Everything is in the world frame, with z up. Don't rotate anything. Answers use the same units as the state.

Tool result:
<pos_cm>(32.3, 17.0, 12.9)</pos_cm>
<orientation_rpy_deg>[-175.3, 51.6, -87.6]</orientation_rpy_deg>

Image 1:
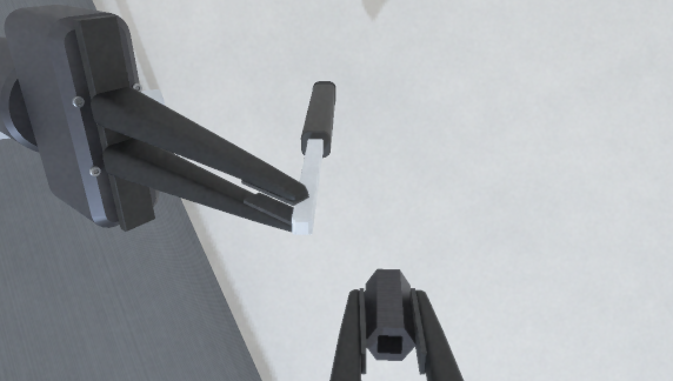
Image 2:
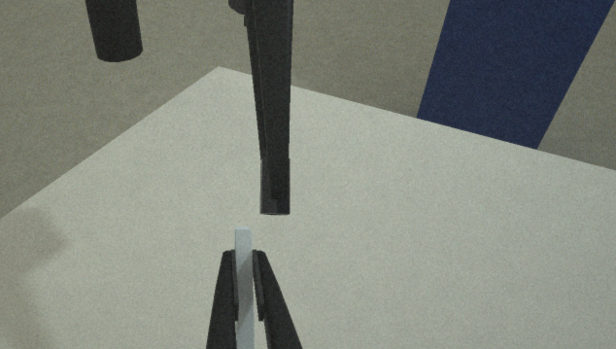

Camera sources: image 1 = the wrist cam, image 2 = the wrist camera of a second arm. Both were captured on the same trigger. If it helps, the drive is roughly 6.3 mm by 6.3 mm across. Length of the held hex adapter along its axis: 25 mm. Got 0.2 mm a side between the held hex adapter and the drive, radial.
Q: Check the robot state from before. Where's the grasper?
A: (32.3, 17.0, 12.9)
